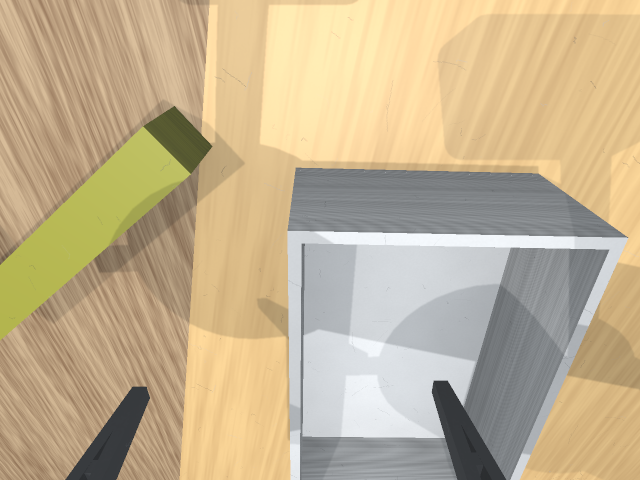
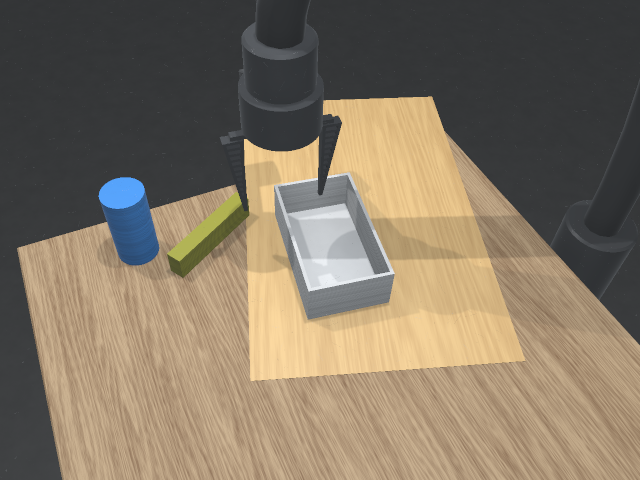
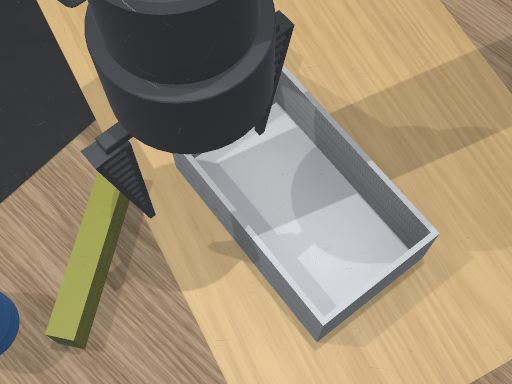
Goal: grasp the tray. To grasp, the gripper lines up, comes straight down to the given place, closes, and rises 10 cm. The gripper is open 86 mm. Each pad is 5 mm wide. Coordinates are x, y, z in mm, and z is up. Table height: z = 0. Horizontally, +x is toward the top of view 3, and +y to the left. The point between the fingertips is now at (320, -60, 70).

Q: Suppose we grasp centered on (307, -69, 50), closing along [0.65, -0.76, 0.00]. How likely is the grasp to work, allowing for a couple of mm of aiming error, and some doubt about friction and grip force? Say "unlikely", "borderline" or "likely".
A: borderline
